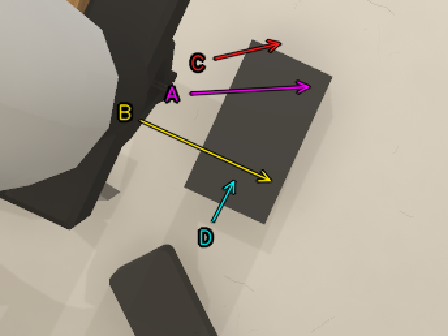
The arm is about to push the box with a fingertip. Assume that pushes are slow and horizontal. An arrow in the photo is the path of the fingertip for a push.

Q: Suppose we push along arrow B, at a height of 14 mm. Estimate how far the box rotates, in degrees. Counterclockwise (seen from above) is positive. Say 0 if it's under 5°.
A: 49
